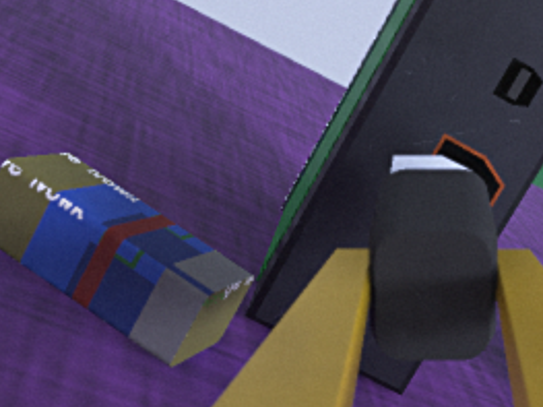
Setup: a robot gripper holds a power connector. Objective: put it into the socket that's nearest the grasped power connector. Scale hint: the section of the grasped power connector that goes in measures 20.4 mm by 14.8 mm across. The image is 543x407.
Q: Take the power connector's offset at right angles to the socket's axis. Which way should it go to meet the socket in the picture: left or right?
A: Right

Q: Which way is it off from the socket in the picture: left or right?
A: Left

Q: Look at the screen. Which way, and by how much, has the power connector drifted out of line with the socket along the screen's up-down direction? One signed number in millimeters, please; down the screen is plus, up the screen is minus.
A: -3 mm

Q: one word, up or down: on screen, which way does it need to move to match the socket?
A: down

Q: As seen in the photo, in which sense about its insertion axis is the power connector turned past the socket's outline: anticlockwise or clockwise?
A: anticlockwise

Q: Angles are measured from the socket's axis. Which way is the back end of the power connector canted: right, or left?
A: It's canted left.

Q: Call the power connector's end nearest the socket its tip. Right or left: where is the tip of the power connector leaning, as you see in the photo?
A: right
